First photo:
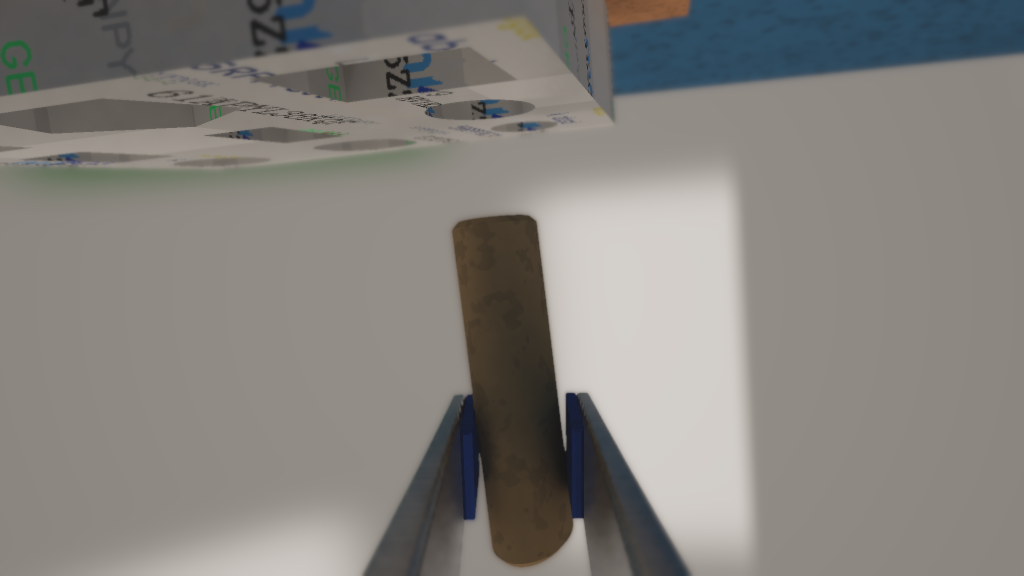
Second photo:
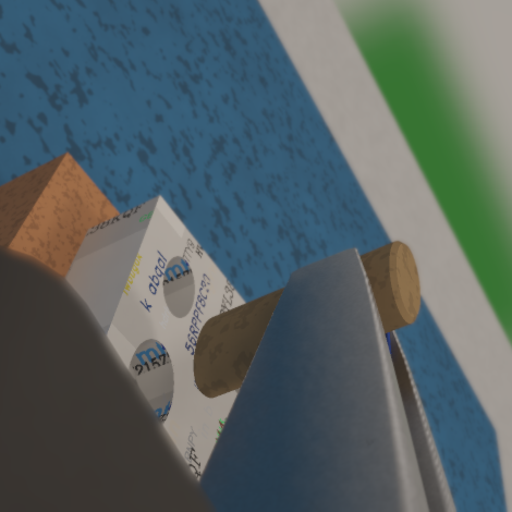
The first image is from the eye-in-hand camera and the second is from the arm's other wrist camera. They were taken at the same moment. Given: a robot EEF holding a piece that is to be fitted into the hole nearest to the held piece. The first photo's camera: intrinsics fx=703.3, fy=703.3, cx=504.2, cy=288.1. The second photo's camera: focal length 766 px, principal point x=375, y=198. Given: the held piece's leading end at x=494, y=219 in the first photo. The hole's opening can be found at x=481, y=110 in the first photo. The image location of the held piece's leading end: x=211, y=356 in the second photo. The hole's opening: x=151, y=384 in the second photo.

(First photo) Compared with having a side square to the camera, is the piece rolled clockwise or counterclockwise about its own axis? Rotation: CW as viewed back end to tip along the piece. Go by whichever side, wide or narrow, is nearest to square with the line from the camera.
counterclockwise
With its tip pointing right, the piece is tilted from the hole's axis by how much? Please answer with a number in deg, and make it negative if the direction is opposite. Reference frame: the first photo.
-2
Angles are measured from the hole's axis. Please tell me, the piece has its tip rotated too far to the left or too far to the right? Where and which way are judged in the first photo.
Too far to the left.
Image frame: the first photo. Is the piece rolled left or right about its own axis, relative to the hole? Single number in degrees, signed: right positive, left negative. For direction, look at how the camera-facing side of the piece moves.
1
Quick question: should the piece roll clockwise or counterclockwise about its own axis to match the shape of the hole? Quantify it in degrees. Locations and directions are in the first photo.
counterclockwise, 1 deg
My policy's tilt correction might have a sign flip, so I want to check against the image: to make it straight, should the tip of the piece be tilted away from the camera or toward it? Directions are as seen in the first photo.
The tip should be tilted toward the camera.
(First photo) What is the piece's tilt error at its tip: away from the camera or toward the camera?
The tip is off by 5° away from the camera.
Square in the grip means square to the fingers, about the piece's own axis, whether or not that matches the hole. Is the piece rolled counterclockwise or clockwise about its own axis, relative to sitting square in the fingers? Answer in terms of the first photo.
counterclockwise
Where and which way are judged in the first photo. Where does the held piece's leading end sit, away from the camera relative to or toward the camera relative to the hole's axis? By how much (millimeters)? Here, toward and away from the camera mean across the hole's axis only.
away, 0.6 mm
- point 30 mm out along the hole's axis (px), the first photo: x=498, y=282
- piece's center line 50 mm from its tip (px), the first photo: x=528, y=494
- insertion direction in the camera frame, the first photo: [-0.10, -0.99, -0.14]
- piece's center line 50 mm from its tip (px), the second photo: x=379, y=290
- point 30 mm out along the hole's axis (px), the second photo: x=248, y=344
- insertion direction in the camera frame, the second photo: [-0.89, 0.39, 0.22]
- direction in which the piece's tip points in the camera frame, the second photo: [-0.87, 0.38, 0.31]
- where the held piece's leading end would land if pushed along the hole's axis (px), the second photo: x=151, y=381
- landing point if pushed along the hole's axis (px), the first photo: x=484, y=110
